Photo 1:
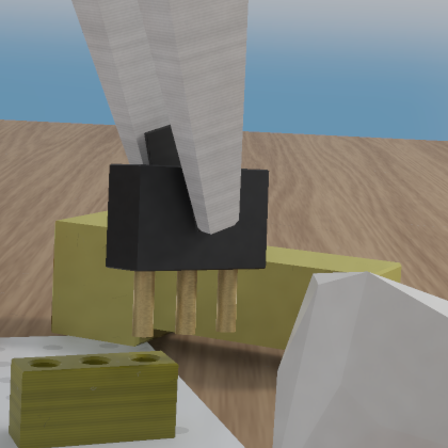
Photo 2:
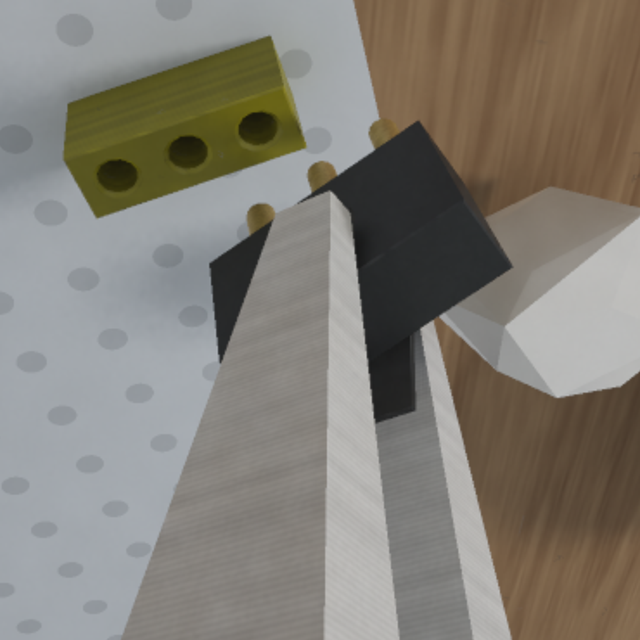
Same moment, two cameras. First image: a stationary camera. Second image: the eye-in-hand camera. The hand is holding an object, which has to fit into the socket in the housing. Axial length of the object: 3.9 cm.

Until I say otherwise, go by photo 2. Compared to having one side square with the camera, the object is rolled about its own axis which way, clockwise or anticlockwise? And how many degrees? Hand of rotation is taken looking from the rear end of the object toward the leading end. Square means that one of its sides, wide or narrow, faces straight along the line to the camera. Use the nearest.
18° anticlockwise
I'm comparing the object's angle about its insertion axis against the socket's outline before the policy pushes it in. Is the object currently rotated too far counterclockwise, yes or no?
Yes.
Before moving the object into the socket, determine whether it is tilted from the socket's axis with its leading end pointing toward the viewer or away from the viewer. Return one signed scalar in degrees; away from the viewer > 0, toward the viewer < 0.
7
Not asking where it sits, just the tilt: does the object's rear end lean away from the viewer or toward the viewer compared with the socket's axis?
Toward
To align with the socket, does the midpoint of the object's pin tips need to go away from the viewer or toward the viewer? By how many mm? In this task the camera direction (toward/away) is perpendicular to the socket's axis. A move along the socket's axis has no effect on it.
4 mm toward
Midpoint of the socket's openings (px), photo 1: [95, 360]
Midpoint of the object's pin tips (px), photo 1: [185, 333]
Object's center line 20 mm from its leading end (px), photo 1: [188, 248]
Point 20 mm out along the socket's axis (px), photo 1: [98, 276]
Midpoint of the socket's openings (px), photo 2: [188, 154]
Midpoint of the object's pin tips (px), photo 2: [321, 174]
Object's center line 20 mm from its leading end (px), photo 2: [342, 237]
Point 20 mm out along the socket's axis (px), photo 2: [195, 229]
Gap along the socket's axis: 7 mm
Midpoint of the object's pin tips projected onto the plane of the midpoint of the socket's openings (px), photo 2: [314, 149]
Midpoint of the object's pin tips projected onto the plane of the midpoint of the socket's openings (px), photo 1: [183, 363]
